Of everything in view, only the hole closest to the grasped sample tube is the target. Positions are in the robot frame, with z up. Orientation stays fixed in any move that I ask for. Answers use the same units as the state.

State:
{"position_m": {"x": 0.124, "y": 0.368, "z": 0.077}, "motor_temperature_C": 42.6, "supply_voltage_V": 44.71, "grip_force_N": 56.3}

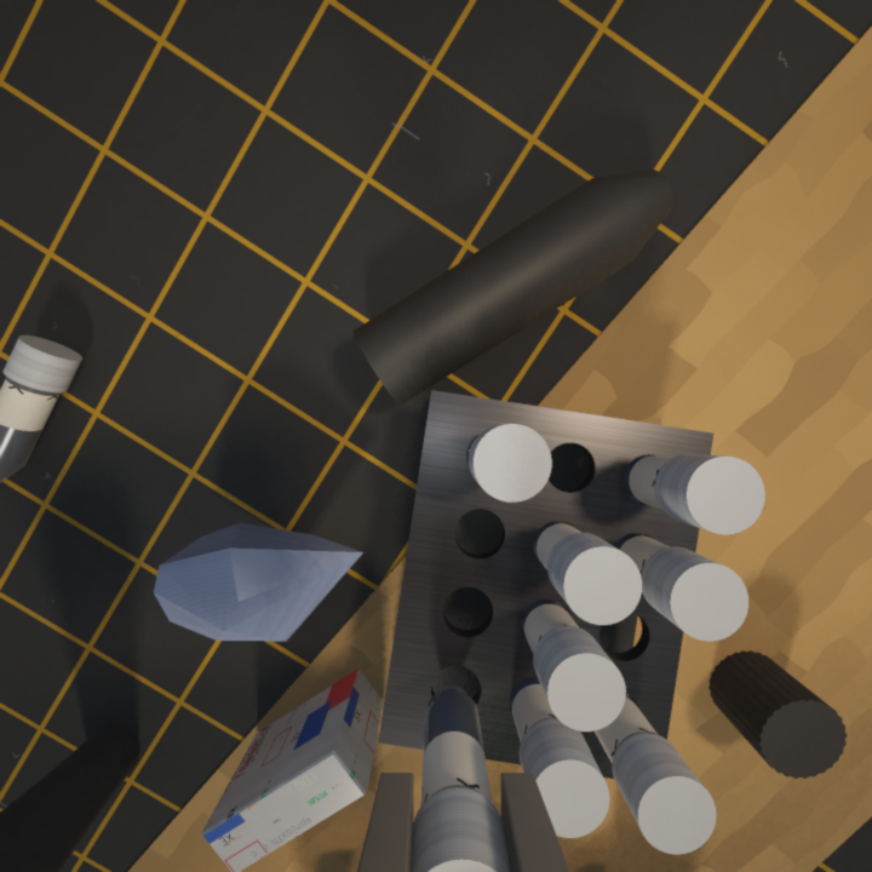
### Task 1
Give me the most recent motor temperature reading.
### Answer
42.6 C
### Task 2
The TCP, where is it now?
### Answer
{"x": 0.124, "y": 0.368, "z": 0.077}
